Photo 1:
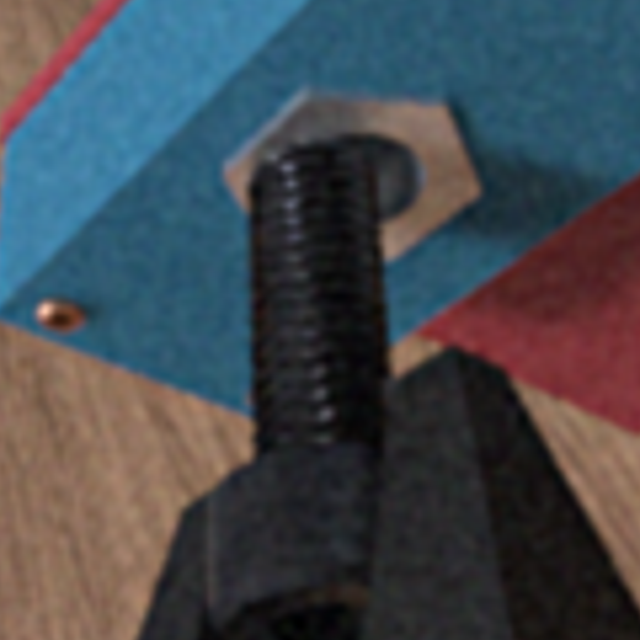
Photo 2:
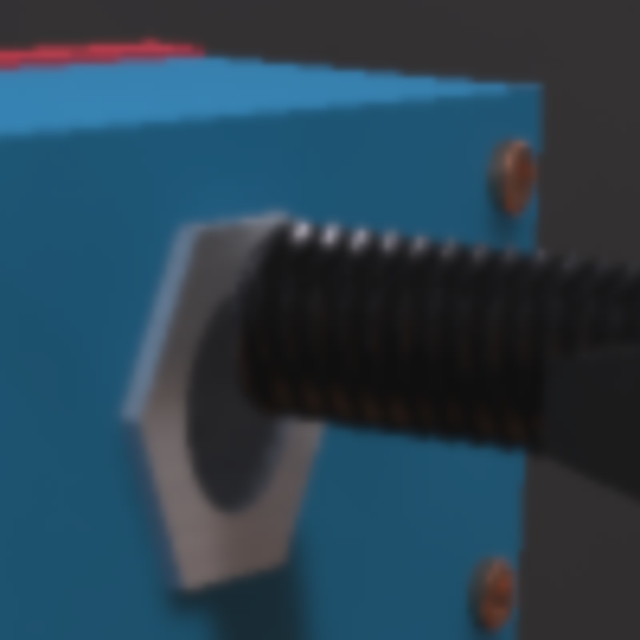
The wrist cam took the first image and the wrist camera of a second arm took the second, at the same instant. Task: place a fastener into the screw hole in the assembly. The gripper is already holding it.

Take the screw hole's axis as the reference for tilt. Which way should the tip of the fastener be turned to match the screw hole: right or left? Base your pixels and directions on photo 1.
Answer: Left
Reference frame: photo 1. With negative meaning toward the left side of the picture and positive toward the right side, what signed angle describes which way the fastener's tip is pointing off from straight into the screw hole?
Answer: +2°
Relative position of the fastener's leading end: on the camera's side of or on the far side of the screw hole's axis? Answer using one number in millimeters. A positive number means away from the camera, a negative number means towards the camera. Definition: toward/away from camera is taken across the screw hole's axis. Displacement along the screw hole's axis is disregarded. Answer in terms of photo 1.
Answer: -3.5
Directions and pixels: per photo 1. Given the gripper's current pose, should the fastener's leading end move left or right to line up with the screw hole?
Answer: right
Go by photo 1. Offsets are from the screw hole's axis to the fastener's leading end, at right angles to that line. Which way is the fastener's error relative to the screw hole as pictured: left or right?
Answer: Left
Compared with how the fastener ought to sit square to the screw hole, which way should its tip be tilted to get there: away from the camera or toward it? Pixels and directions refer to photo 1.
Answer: Away from the camera
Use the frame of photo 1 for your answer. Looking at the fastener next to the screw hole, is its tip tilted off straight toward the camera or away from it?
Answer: Its tip is tilted off toward the camera.
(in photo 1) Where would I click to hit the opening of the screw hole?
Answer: (353, 184)
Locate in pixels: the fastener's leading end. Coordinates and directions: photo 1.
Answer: (312, 181)
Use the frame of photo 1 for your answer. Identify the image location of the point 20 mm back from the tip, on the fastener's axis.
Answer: (321, 371)
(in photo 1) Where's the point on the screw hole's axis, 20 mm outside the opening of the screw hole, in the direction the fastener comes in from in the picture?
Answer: (372, 360)
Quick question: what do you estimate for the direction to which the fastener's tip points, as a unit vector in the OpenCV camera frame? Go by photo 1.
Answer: [0.00, -0.83, 0.55]
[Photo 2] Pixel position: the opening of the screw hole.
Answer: (241, 400)
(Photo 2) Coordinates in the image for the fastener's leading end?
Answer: (277, 319)
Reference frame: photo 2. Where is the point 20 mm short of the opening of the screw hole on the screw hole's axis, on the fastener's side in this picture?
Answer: (548, 436)
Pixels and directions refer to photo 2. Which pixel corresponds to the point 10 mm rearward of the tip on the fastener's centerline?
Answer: (426, 339)
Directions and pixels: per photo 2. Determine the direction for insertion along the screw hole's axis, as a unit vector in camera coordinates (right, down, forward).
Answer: [-0.94, -0.13, 0.33]
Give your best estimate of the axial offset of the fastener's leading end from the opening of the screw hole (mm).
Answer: 2.3
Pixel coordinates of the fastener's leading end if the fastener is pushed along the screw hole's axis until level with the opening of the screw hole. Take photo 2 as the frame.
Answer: (243, 315)
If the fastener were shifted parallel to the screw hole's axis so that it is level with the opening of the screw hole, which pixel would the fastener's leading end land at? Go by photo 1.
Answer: (310, 163)
